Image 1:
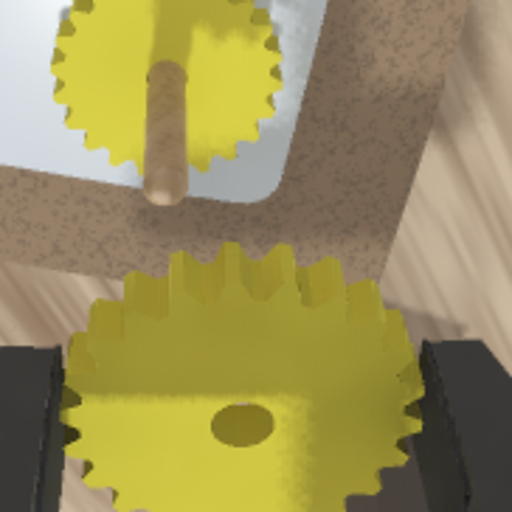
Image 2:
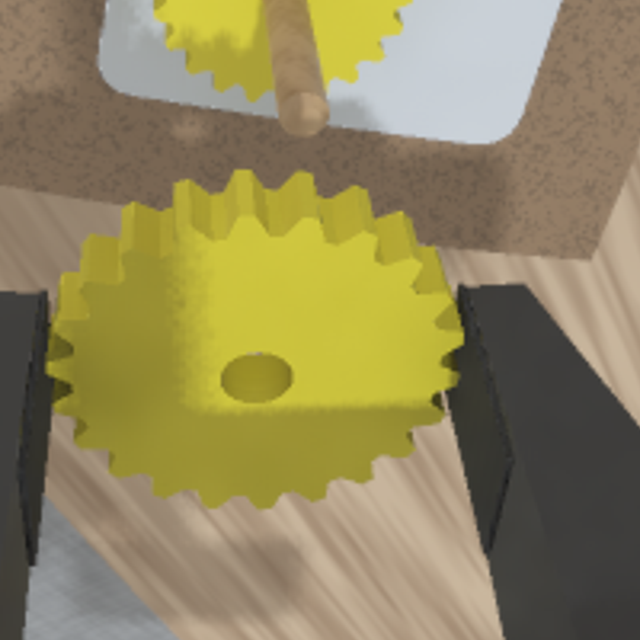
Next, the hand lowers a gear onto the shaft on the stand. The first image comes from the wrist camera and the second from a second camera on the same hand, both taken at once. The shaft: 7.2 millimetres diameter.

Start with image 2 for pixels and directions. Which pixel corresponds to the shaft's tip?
[304, 120]
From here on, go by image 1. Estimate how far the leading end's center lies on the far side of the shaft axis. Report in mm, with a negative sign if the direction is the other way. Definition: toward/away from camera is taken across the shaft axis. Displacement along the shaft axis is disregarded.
1.0
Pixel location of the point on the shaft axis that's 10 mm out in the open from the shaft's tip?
[164, 227]
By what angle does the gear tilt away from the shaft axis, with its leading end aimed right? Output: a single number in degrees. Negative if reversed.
0
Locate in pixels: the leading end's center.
[239, 382]
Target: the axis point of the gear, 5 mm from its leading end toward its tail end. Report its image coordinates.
[241, 409]
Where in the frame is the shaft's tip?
[165, 191]
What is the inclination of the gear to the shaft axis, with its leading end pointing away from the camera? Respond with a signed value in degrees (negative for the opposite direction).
0
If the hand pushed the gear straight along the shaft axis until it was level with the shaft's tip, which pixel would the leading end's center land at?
[225, 194]
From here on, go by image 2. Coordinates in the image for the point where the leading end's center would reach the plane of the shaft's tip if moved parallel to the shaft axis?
[236, 116]
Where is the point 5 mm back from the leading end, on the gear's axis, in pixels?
[255, 360]
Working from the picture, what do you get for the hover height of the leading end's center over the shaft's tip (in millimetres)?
44.2 mm
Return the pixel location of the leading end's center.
[253, 330]
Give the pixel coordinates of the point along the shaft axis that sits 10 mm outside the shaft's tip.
[311, 160]
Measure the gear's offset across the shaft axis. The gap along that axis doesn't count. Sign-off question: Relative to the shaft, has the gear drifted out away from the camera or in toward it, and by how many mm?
In toward the camera, 2.0 mm
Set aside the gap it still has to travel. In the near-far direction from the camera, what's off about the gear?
It's too near the camera.
